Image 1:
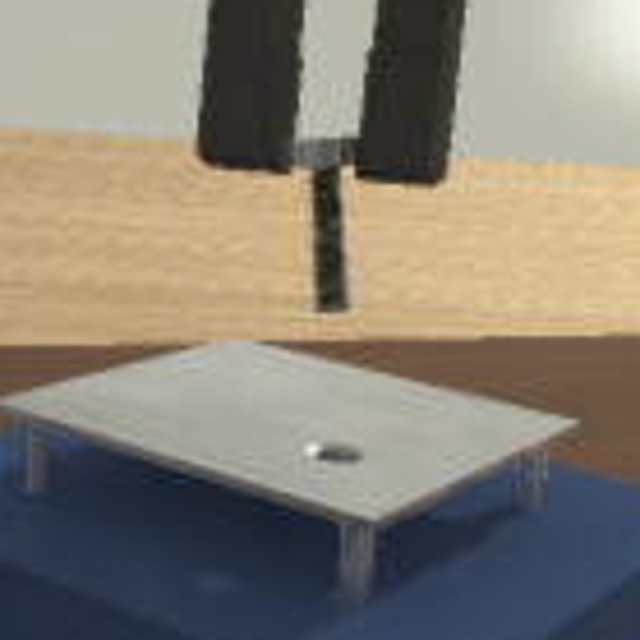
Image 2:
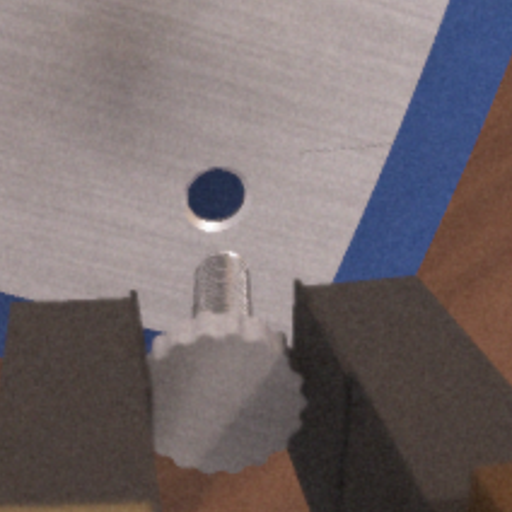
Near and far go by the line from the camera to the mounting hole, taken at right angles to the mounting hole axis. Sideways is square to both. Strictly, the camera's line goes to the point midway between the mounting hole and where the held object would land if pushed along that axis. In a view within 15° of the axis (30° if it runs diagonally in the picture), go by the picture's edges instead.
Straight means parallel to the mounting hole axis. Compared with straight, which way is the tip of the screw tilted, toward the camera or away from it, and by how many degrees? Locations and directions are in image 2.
Away from the camera, 7.0°
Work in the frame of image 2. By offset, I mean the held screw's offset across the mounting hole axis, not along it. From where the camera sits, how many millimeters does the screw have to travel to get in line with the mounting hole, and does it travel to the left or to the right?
2 mm, to the right
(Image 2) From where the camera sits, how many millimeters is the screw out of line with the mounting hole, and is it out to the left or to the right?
2 mm, to the left
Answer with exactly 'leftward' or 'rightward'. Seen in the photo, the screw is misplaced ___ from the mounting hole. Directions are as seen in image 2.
leftward
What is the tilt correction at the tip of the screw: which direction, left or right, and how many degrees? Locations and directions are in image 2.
Left, 7.3°
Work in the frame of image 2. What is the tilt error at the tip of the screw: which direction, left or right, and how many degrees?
Right, 7.3°
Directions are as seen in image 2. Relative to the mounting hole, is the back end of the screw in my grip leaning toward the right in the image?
No
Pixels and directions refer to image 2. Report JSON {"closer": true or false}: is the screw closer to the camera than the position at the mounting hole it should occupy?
{"closer": true}
